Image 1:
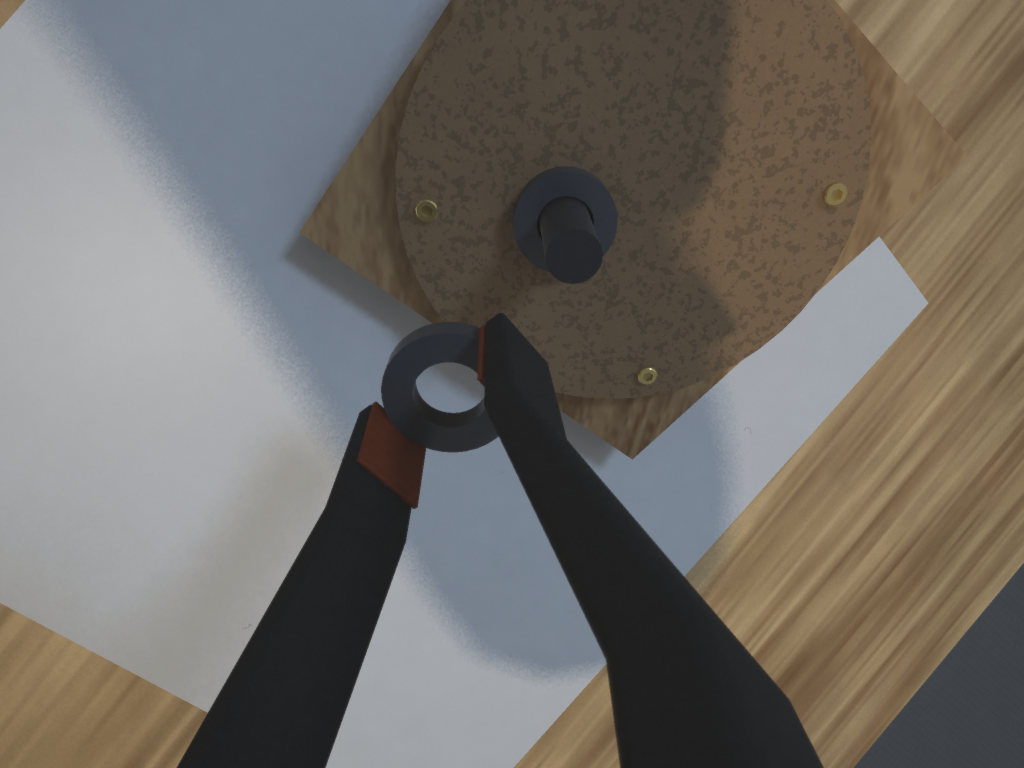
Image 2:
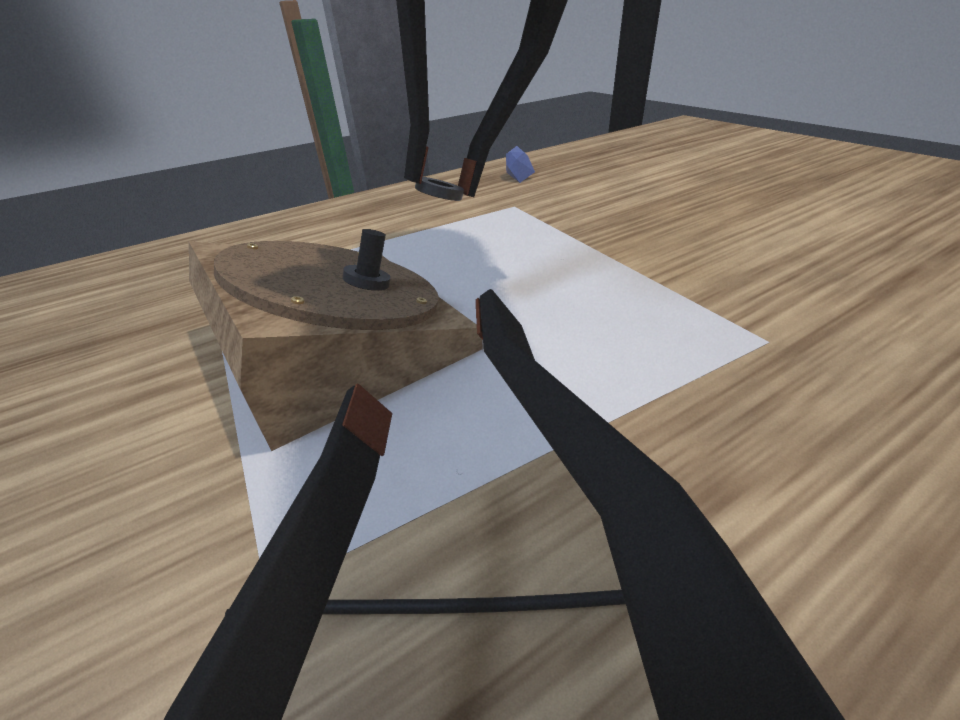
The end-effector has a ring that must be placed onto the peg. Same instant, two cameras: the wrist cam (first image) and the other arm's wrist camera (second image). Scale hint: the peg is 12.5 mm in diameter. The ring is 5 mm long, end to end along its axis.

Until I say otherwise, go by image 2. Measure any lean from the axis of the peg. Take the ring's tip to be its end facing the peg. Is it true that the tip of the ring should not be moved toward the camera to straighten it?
No
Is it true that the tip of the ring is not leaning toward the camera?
Yes
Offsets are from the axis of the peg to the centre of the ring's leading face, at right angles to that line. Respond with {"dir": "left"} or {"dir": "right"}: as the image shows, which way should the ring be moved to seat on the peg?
{"dir": "left"}
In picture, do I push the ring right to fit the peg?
No
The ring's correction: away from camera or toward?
Toward the camera.
